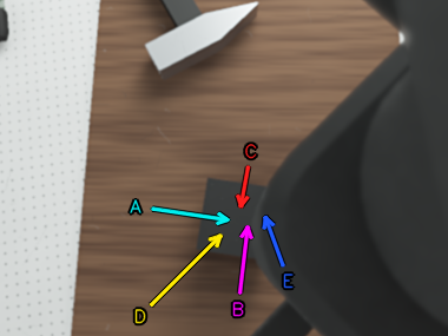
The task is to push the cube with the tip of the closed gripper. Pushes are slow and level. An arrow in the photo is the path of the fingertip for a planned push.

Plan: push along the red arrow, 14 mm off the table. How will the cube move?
It slides along with almost no turn.
